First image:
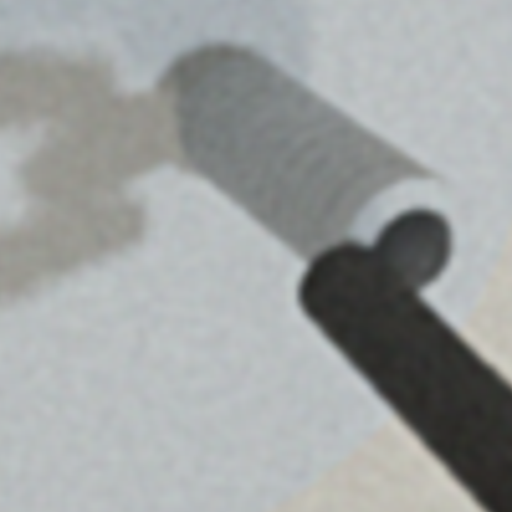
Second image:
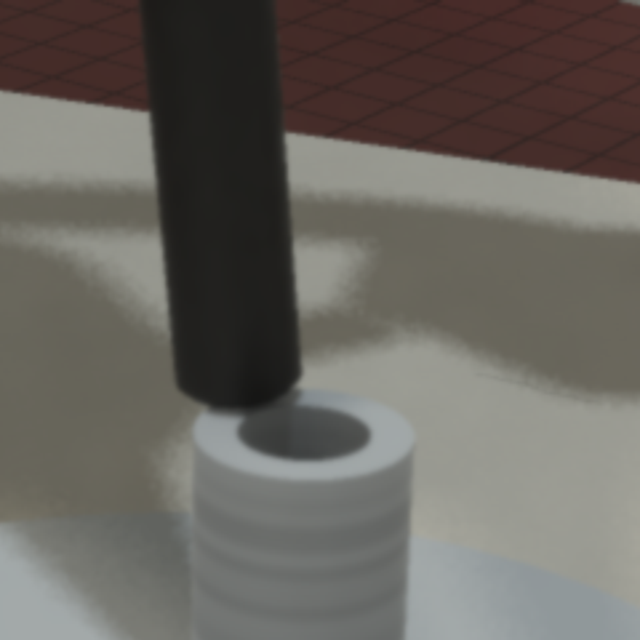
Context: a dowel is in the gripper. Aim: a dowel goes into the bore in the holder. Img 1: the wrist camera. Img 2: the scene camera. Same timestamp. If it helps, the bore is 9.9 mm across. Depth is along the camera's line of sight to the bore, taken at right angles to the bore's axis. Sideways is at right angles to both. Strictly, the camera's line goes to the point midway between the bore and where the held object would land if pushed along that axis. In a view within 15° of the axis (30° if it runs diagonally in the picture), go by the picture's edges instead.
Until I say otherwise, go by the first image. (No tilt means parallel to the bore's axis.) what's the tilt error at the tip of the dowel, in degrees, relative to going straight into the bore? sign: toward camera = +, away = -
+3°

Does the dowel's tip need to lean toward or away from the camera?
It needs to lean away from the camera.

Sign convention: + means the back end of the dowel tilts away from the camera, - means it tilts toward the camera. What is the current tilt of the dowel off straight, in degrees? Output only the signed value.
+3

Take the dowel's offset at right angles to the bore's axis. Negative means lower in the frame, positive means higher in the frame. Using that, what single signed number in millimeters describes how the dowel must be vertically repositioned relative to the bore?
+7 mm

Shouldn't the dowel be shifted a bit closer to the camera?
No

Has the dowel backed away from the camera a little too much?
No

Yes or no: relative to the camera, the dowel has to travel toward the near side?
No

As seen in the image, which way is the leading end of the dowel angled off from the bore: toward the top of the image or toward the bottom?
top

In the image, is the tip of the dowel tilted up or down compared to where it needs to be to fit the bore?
up

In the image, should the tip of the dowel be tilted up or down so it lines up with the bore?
down
